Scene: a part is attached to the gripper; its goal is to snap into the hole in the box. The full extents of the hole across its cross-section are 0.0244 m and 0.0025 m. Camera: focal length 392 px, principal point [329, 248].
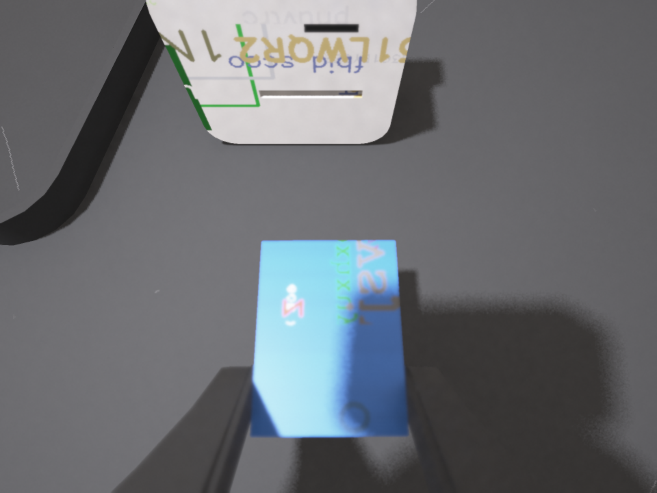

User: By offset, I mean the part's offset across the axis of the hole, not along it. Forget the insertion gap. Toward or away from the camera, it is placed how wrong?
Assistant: Too much toward the camera

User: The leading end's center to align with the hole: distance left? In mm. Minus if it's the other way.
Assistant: 4

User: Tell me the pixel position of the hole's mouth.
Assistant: [311, 94]

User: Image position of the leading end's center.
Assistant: [328, 242]

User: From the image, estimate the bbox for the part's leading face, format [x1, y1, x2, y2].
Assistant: [261, 239, 395, 244]

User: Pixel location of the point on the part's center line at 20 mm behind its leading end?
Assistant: [329, 355]

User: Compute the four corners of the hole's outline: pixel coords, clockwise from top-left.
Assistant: [258, 90], [362, 90], [362, 97], [260, 97]

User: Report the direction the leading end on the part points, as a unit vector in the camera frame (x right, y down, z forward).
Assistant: [-0.01, -0.94, 0.35]

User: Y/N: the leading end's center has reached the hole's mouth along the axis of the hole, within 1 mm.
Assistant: No

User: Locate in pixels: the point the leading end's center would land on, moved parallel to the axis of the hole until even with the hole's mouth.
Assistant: [328, 66]

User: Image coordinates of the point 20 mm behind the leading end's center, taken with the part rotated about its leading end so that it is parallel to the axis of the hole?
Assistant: [328, 355]

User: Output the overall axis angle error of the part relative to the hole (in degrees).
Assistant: 1
